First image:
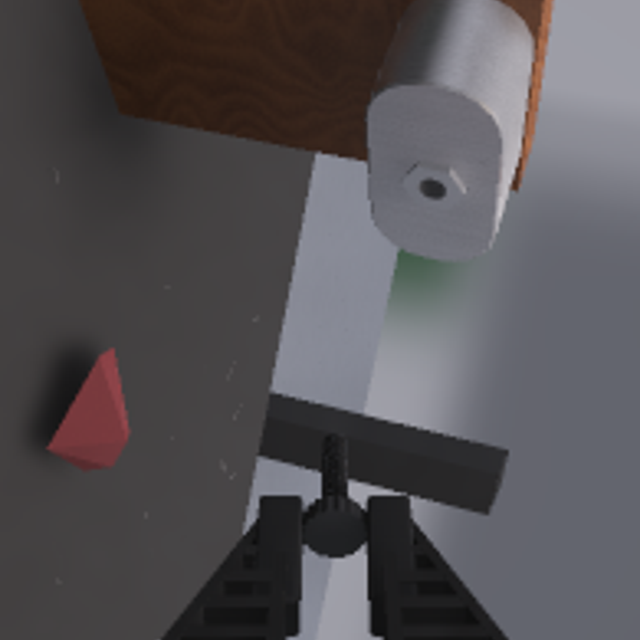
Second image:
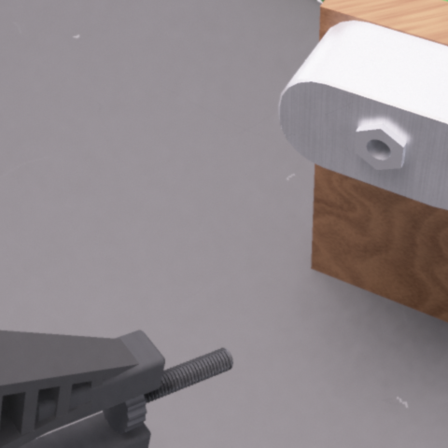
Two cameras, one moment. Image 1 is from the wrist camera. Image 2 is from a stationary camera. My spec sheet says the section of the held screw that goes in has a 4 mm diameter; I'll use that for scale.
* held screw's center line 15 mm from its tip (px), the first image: (334, 503)
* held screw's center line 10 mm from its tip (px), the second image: (177, 378)
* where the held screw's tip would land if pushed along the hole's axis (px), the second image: (358, 146)
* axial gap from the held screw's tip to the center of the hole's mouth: 57 mm
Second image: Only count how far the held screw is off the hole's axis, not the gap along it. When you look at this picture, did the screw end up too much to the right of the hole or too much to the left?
left
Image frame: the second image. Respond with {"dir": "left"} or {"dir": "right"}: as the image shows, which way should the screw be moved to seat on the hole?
{"dir": "right"}
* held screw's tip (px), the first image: (334, 442)
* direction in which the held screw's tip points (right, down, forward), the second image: [0.76, -0.14, 0.63]
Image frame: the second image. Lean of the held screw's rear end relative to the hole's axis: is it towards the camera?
yes
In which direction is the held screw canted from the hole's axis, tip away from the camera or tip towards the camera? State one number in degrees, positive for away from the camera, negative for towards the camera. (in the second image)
10
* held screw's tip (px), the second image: (226, 358)
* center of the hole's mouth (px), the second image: (378, 149)
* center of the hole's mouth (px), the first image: (432, 189)
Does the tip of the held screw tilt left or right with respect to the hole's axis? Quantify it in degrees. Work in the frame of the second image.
31° right
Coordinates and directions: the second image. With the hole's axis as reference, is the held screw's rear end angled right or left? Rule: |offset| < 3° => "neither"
left
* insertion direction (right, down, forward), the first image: [0.30, -0.87, 0.40]
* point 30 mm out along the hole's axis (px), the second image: (318, 251)
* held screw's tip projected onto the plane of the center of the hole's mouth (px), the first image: (428, 172)
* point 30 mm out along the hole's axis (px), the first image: (388, 320)
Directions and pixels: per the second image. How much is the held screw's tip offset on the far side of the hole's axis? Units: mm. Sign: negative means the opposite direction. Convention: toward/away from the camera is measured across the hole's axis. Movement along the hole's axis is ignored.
2
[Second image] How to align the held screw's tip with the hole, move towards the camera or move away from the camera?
towards
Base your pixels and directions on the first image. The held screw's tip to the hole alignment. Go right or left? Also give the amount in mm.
2 mm right
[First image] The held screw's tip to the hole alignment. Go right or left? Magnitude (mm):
2 mm right
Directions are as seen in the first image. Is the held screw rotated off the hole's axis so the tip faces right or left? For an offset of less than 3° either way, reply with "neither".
left
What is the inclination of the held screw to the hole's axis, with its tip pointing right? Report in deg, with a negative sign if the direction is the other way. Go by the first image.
-12
